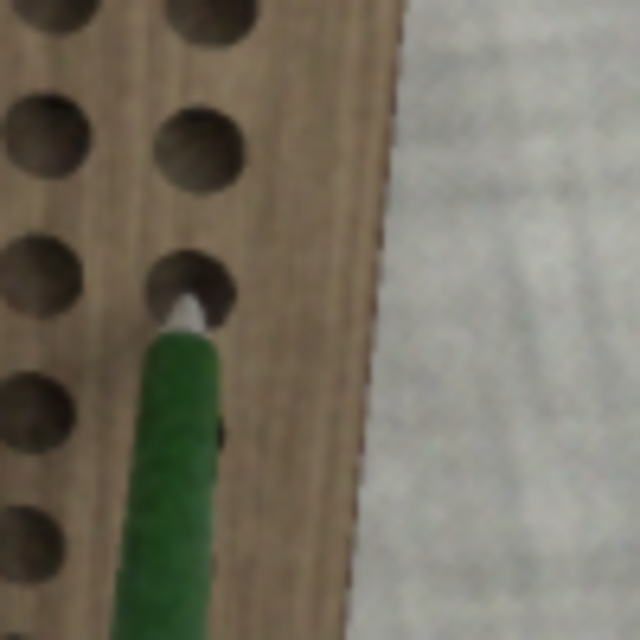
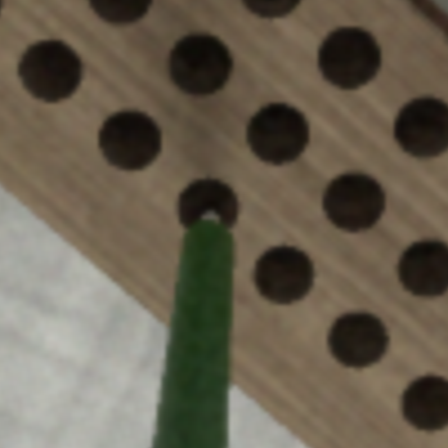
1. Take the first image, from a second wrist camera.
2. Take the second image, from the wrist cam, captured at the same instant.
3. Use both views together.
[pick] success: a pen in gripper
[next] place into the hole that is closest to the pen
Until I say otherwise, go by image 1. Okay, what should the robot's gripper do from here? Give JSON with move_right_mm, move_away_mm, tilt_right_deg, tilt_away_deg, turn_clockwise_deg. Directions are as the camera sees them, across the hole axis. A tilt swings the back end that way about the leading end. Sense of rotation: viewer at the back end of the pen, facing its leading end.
{"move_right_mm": 0.1, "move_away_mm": 0.7, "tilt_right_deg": 0, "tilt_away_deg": 0, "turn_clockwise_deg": 0}
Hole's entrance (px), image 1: [189, 292]
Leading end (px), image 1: [189, 287]
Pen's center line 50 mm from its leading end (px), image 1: [167, 535]
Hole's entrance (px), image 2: [207, 208]
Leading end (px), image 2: [211, 211]
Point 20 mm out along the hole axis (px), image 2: [204, 245]
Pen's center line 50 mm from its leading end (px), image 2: [201, 318]
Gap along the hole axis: 0.2 mm
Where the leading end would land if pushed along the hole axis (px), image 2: [211, 211]
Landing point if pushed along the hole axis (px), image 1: [189, 286]
